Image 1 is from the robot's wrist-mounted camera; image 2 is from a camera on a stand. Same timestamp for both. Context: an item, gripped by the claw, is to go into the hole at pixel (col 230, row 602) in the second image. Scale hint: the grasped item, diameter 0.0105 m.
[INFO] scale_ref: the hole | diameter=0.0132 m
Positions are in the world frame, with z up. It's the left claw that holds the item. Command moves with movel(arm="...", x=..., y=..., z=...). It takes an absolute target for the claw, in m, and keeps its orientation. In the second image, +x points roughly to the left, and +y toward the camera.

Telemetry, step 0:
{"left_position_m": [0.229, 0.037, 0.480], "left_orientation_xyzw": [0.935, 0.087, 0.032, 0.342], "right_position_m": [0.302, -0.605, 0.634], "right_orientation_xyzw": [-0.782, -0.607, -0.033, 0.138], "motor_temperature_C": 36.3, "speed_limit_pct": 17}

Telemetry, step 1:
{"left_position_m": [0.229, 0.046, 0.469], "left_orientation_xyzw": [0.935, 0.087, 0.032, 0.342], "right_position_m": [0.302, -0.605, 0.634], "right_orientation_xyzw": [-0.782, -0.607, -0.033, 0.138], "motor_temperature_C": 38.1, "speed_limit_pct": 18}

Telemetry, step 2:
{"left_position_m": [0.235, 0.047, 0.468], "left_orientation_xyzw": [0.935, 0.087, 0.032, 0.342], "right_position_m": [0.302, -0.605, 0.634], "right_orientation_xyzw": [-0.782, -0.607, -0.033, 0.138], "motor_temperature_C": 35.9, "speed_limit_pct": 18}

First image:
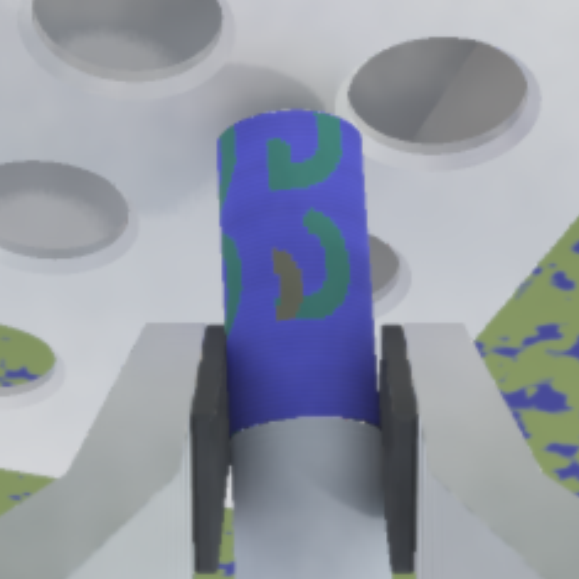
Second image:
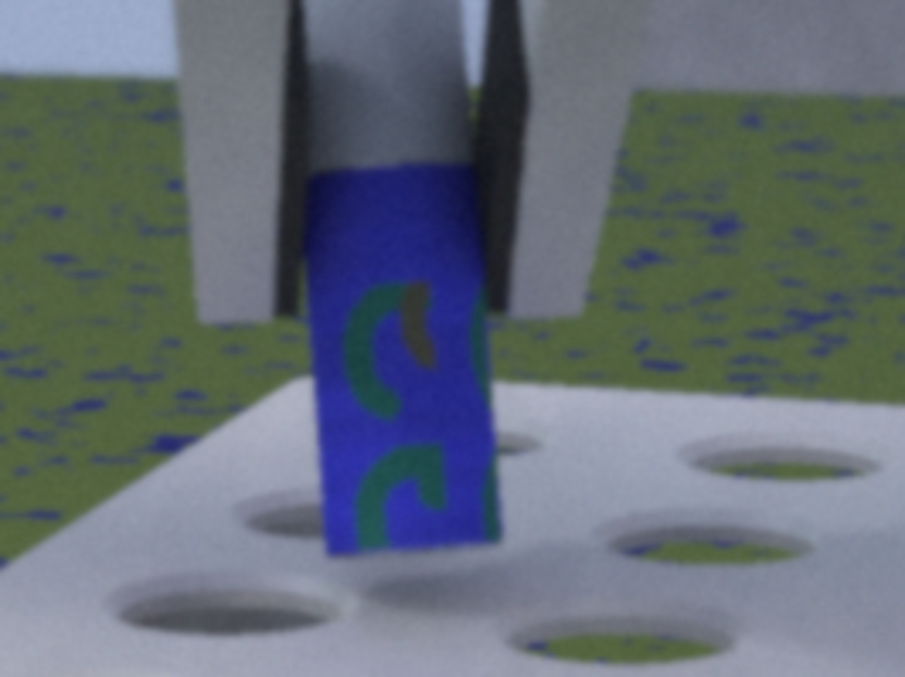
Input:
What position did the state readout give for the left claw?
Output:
[0.235, 0.047, 0.468]
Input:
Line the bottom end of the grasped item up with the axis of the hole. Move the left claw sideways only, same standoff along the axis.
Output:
movel(arm="left", x=0.246, y=0.049, z=0.468)
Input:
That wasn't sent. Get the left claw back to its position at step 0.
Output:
movel(arm="left", x=0.229, y=0.037, z=0.480)
